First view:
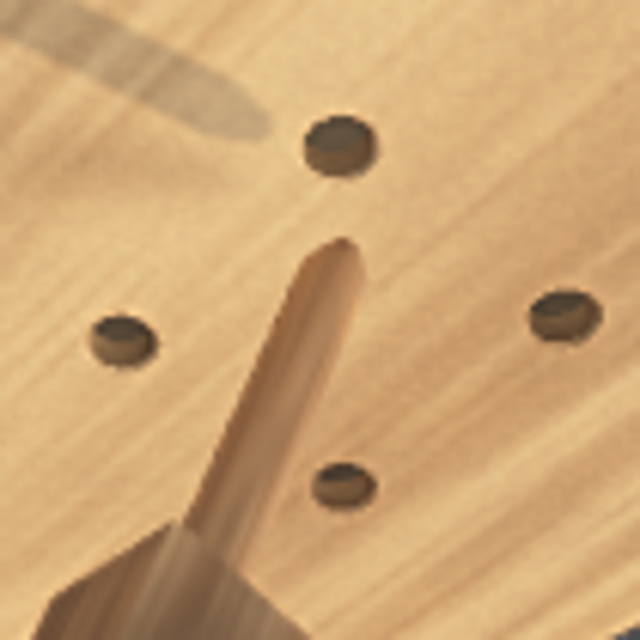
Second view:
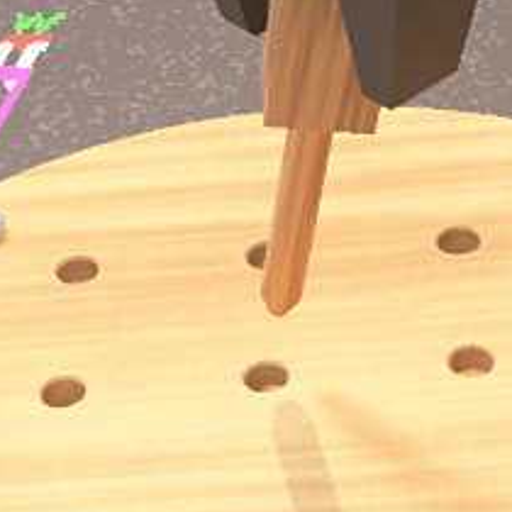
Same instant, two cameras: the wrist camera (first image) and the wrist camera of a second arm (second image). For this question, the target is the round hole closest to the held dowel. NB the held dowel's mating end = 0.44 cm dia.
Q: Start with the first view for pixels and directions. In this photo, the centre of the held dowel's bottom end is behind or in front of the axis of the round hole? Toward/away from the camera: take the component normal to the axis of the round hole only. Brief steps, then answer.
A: The first view: tip at (343, 253), round hole at (338, 149)
The second view: tip at (278, 307), round hole at (266, 376)
Let g be the gap along the axis, d the offset away from the first view's camera, and s the offset to the right in the first view
s ≈ -0.6 mm
In the first view it looks 6.4 mm out along the axis: 0.57 g + 0.82 d = 6.4
In the second view it looks 2.2 mm across the axis (right is positive): 0.7 d - 0.72 s = 2.2
Solving: g = 7.6 mm, d = 2.5 mm
So: Behind

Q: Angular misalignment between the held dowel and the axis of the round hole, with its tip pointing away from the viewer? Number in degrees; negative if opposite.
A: 4
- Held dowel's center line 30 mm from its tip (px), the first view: (198, 591)
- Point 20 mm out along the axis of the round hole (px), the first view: (367, 349)
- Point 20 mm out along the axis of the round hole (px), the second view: (245, 220)
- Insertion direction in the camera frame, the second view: [0.08, 0.73, 0.68]
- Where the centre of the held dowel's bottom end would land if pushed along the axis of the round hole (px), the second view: (285, 365)
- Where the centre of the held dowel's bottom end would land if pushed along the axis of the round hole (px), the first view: (333, 182)

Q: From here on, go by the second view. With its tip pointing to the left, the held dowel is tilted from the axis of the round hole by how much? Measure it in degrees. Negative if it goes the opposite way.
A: 11
